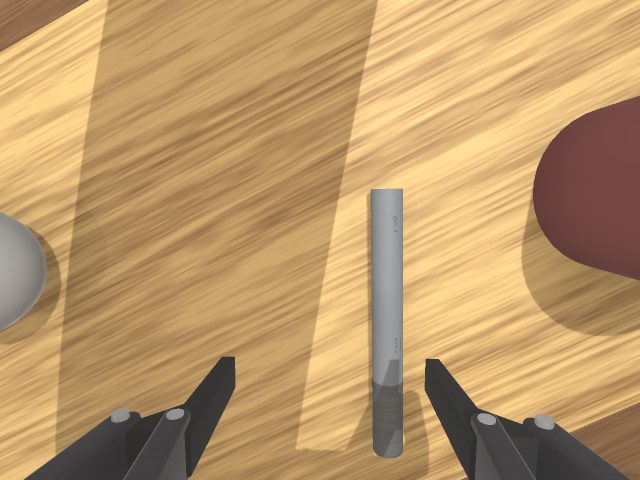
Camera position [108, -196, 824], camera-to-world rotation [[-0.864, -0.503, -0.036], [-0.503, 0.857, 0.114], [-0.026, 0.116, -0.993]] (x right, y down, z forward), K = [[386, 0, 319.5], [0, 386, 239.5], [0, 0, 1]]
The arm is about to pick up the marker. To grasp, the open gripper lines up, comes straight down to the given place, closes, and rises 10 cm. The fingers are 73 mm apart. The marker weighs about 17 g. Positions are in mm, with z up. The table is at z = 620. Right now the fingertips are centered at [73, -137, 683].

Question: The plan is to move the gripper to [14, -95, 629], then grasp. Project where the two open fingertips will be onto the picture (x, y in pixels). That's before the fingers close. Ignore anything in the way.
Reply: [317, 444] and [452, 446]

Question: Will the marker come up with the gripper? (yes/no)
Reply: yes

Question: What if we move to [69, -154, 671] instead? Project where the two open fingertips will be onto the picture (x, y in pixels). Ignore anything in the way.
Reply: [271, 330] and [449, 332]

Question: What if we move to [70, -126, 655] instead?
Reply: [244, 368] and [402, 370]

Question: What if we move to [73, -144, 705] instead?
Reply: [228, 386] and [452, 389]

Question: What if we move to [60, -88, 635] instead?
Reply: [235, 419] and [374, 421]
